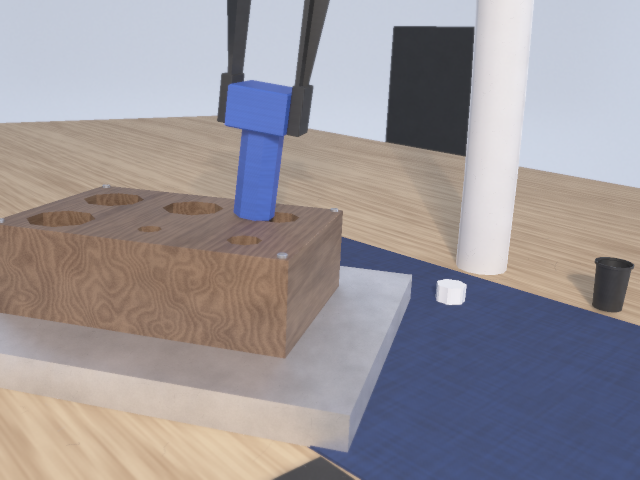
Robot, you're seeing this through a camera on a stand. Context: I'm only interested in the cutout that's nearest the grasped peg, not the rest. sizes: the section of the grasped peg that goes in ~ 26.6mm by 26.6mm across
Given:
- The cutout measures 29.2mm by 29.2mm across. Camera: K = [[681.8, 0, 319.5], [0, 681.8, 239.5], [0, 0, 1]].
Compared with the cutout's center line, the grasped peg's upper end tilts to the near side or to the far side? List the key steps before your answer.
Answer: If it were straight, the grasped peg would be seen about 76° from end-on
It's seen about 72° from end-on
Its upper end leans 76 - 72 = 4° to the near side, so its tip points to the far side
So: near side
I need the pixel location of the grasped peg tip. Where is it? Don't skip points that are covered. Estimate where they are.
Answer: (253, 214)
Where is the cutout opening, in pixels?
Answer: (277, 217)
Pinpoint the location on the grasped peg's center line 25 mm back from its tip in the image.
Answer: (257, 180)
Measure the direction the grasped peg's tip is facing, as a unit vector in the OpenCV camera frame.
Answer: [-0.14, 0.93, 0.33]
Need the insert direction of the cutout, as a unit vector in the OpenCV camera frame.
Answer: [-0.04, 0.96, 0.27]
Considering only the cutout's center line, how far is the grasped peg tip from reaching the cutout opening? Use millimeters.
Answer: 1.8 mm
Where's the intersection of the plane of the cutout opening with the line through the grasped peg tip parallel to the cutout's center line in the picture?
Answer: (253, 216)
